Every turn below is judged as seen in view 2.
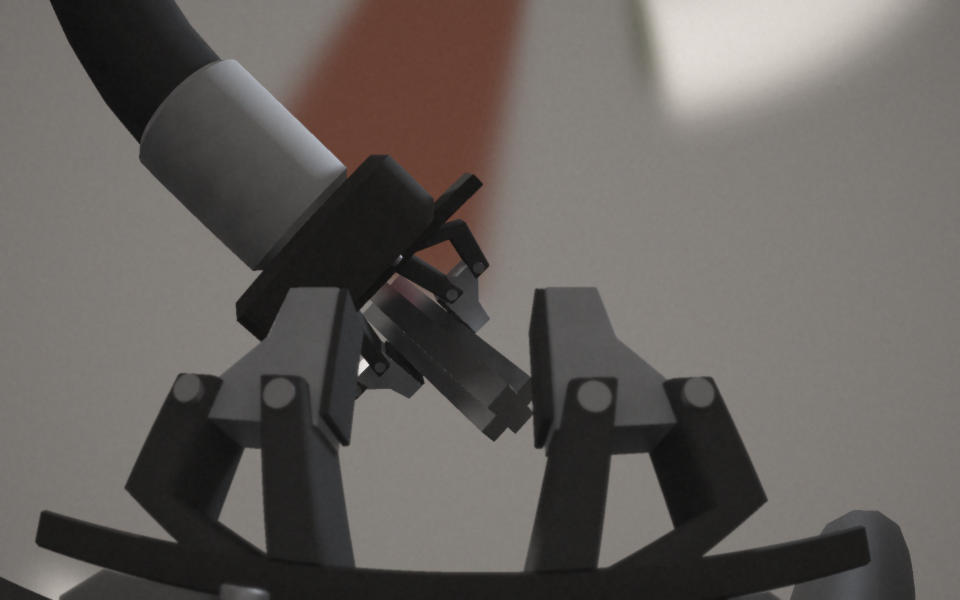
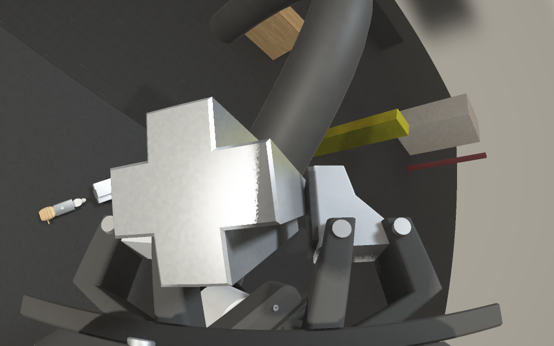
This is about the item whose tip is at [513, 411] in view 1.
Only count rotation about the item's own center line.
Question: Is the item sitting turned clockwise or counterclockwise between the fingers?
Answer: Counterclockwise

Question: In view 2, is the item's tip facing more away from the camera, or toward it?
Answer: Away

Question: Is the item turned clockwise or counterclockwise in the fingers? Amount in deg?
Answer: 7° counterclockwise

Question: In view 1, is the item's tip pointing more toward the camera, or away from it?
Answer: Toward
